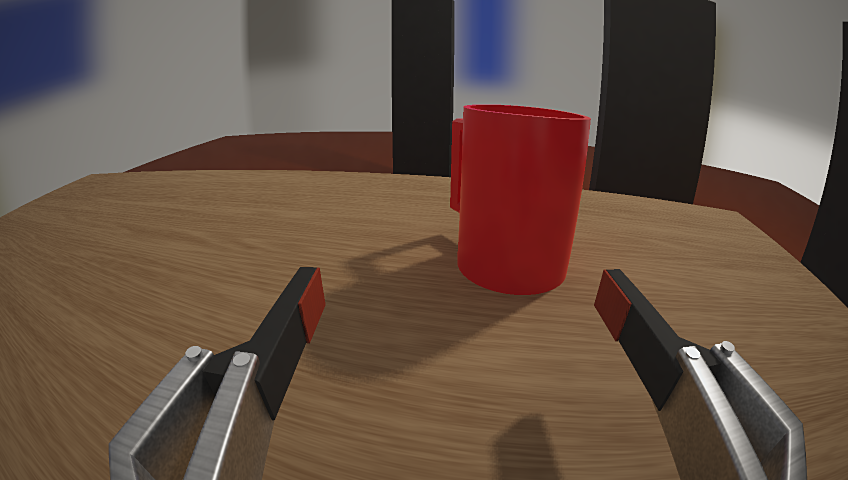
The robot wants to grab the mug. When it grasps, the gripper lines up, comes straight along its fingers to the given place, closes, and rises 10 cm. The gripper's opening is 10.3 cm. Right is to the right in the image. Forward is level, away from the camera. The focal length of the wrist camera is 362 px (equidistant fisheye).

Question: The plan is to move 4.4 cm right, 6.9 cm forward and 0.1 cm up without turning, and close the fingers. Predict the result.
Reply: It slips out as the fingers close.

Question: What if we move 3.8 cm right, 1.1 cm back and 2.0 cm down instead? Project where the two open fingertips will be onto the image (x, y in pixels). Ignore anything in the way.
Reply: [425, 351] and [670, 337]

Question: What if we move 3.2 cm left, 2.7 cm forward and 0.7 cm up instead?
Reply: [267, 236] and [506, 239]

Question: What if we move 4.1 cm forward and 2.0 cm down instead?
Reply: [348, 276] and [556, 277]

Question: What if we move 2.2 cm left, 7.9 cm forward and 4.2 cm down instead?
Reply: [328, 273] and [497, 276]
